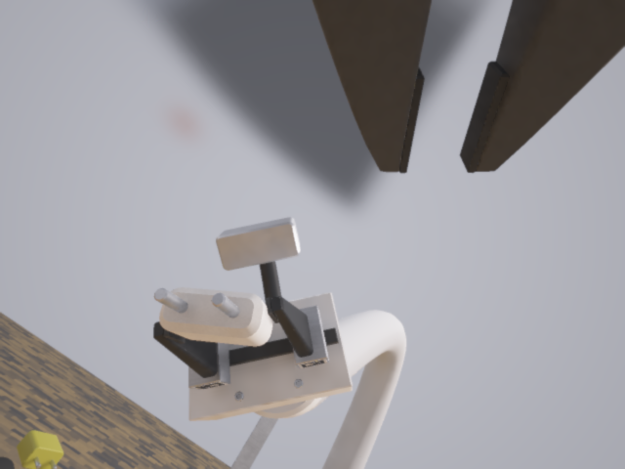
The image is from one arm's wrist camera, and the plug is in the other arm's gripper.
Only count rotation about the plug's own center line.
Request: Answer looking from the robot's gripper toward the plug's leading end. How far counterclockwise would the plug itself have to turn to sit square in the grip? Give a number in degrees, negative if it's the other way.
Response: -17
